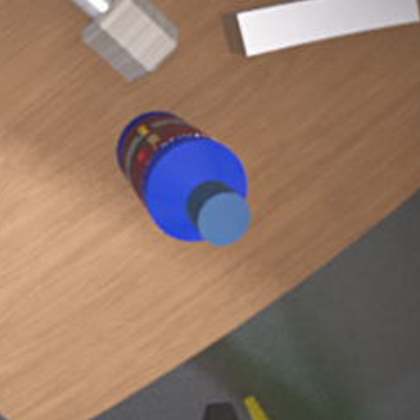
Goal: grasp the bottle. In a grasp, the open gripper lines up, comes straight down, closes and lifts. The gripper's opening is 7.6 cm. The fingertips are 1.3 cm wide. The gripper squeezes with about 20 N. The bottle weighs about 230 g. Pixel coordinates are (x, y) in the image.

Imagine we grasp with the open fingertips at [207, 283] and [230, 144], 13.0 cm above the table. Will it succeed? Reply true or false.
true
